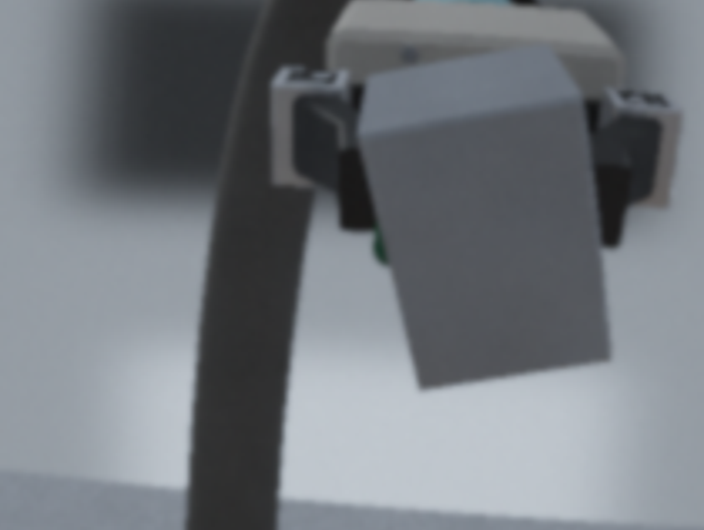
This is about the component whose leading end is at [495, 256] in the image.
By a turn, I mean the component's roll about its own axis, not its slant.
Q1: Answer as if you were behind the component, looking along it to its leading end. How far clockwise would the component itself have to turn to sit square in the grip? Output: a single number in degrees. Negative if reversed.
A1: -14.0
